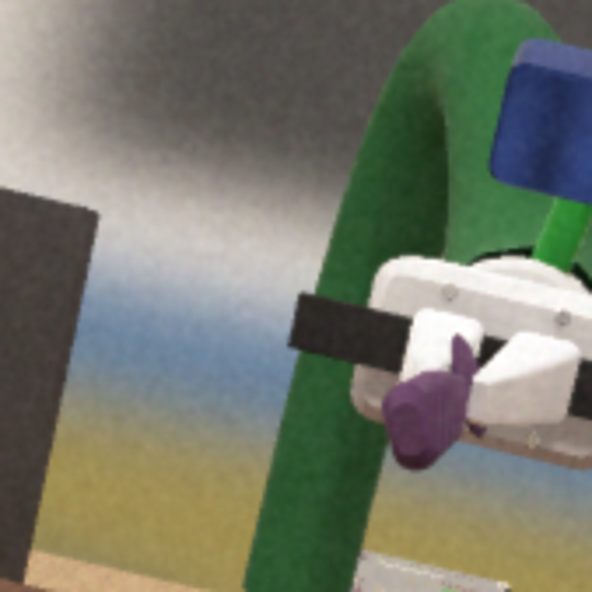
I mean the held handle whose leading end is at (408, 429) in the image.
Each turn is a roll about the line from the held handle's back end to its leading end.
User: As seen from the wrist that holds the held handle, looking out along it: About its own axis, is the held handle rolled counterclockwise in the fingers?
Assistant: no
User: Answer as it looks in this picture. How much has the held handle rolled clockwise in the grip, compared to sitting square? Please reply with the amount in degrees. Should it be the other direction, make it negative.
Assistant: -27.1
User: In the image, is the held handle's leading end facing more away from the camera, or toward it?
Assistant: toward
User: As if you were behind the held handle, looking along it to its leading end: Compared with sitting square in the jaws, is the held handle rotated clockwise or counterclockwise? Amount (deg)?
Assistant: 27.1° clockwise
